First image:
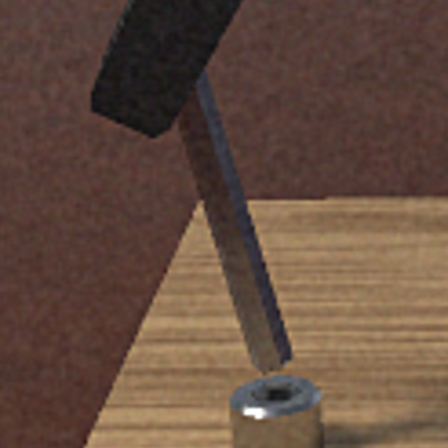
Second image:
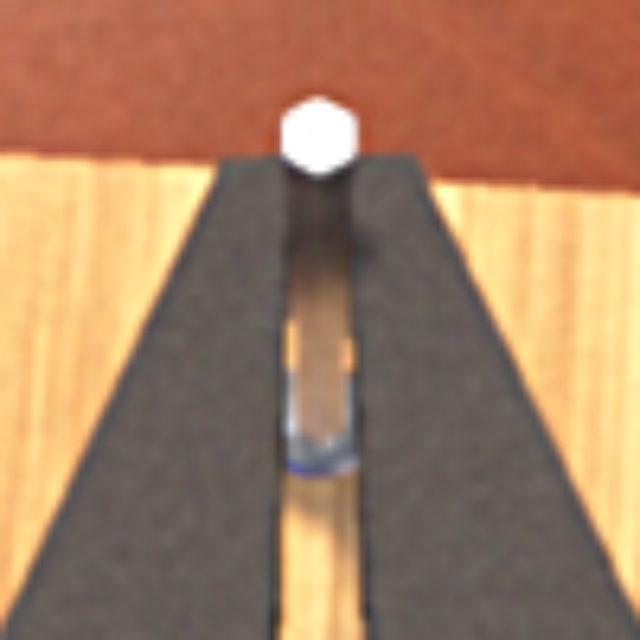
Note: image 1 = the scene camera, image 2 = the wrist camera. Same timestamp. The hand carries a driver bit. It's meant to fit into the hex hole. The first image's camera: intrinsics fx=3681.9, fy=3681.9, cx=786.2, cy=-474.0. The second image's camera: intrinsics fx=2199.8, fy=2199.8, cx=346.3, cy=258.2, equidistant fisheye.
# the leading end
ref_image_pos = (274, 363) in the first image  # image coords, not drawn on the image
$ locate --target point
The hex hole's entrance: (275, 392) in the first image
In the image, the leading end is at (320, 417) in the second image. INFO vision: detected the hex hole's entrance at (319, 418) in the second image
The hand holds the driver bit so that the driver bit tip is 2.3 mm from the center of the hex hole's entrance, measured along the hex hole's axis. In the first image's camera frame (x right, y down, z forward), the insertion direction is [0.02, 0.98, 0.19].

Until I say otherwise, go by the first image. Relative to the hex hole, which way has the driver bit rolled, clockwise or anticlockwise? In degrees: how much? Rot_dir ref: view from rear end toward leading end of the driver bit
Unclear from this view: probably between 19° clockwise and 9° anticlockwise. A closer look or another angle would help.
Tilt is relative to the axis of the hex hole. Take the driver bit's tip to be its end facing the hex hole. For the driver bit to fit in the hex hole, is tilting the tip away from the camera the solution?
No
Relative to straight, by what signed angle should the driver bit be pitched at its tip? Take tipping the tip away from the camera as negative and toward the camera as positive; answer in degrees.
+2°
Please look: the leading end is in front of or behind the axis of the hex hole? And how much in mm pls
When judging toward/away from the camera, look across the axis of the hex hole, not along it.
in front, 0.1 mm
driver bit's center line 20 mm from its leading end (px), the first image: (199, 122)
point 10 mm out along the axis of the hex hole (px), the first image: (269, 265)
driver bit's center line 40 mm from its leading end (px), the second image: (318, 163)
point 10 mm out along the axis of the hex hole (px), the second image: (330, 413)
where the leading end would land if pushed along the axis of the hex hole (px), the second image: (317, 419)
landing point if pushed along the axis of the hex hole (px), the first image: (275, 392)
